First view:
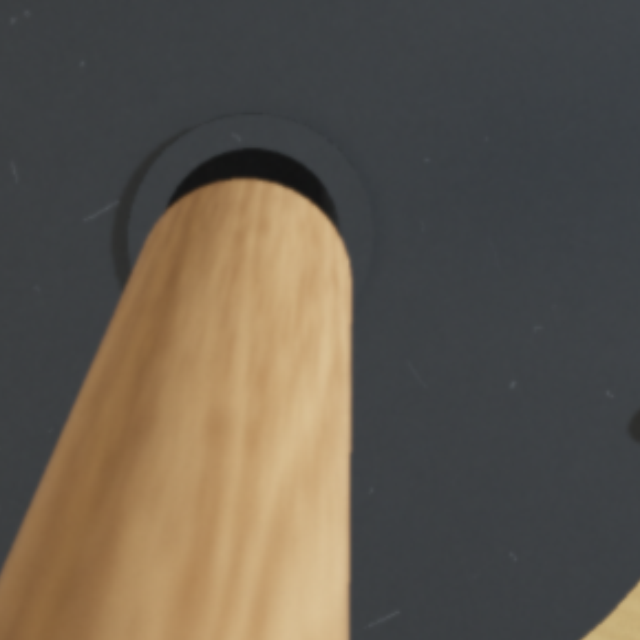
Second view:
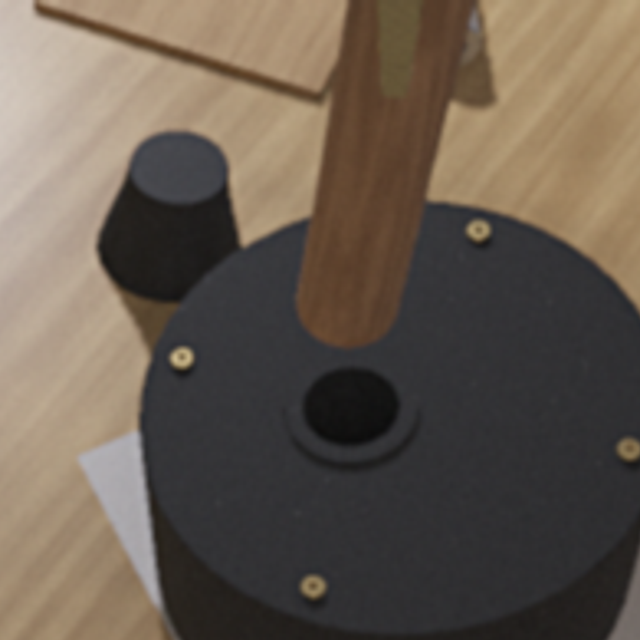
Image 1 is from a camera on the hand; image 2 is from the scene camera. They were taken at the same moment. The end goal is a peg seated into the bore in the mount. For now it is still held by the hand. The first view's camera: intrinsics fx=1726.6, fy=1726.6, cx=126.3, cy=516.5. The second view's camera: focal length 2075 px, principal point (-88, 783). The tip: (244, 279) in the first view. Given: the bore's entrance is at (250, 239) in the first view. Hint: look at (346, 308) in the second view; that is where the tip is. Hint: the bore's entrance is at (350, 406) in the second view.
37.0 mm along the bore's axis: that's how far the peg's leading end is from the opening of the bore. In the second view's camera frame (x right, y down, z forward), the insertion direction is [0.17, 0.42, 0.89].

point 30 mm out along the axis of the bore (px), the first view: (258, 282)
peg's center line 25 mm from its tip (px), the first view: (227, 359)
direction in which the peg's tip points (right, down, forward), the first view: [0.12, -0.40, 0.91]
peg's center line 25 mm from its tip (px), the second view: (360, 239)
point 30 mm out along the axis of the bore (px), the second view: (353, 323)
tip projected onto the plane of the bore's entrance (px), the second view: (343, 411)
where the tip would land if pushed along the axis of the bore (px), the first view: (237, 227)
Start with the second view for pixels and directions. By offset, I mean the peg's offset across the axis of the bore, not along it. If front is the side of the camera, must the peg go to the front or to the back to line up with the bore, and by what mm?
To the back, 1.4 mm.
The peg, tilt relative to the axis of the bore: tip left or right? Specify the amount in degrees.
left, 6°
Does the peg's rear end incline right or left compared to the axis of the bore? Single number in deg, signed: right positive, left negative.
+6
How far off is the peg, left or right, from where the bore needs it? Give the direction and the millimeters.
1.6 mm left
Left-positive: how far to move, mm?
-1.6 mm
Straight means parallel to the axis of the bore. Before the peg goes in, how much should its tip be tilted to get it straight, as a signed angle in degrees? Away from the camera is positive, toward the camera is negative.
-5°
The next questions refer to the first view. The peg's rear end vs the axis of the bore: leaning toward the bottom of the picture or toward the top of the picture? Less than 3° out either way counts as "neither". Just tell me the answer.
down
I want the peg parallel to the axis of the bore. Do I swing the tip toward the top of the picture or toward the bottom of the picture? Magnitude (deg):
down, 6°
